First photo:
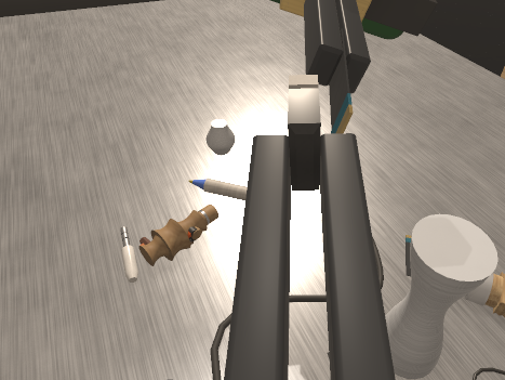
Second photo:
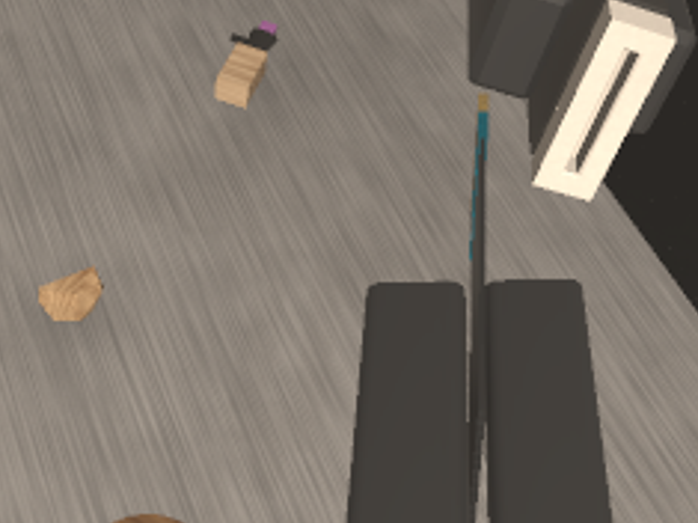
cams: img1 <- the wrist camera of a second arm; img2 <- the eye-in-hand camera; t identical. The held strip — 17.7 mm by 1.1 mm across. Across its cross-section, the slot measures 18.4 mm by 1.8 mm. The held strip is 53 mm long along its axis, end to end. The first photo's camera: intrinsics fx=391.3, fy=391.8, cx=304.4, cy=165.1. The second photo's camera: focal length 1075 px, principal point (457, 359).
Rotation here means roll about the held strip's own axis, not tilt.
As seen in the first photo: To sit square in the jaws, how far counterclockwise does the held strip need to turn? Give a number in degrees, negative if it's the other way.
-4
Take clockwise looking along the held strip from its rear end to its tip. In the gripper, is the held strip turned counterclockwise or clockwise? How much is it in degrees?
Clockwise, 4°
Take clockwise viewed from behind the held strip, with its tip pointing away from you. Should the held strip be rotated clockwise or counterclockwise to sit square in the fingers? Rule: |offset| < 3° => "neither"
Counterclockwise
